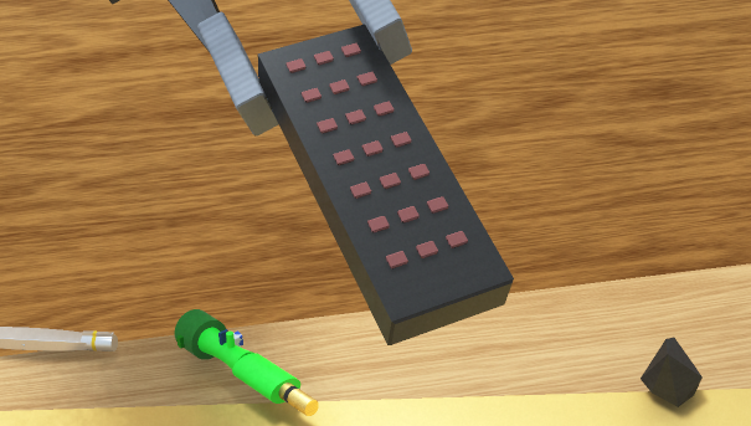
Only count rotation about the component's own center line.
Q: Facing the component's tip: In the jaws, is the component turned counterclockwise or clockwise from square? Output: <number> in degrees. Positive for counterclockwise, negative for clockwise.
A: -19
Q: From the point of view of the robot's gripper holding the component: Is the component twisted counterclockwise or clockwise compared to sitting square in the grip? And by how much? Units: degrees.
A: 19° counterclockwise
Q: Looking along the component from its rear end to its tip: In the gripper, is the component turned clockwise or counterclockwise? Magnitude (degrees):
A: 19° counterclockwise
